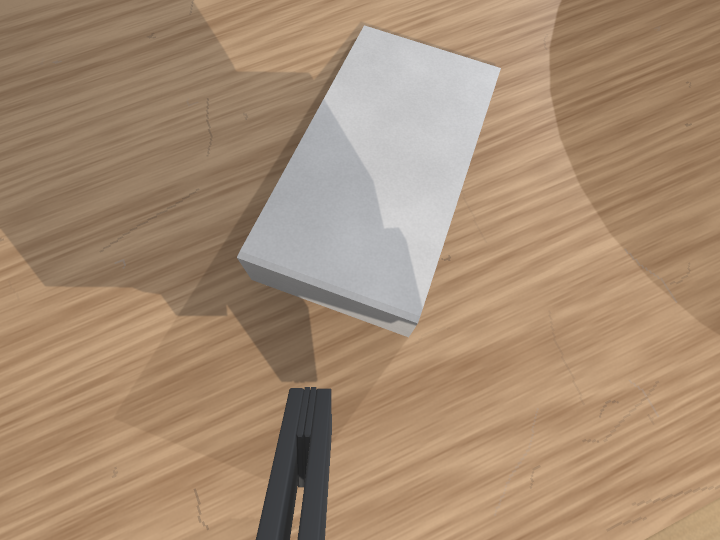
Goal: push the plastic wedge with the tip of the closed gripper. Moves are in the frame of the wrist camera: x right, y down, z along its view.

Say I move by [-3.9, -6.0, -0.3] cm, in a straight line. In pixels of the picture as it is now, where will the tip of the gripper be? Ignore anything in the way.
[157, 174]

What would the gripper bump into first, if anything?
Nothing
